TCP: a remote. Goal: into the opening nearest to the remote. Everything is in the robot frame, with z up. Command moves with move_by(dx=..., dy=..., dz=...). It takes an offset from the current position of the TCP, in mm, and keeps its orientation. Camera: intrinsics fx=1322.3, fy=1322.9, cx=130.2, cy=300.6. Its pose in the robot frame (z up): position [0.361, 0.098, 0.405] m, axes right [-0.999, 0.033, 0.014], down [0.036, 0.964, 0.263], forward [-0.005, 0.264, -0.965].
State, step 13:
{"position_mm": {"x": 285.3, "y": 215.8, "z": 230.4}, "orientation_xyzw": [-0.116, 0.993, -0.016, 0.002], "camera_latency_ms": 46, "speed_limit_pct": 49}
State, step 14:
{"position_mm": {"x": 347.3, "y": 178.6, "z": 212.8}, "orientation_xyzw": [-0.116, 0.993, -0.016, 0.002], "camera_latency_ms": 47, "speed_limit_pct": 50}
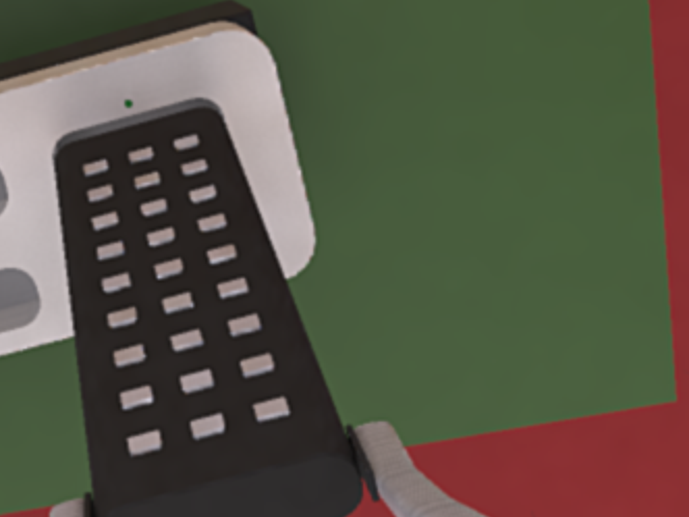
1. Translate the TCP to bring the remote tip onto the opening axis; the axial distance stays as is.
move_by(dx=0.0, dy=0.1, dz=0.0)
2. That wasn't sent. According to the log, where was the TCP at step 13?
{"x": 285.3, "y": 215.8, "z": 230.4}
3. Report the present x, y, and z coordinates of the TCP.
{"x": 347.3, "y": 178.6, "z": 212.8}
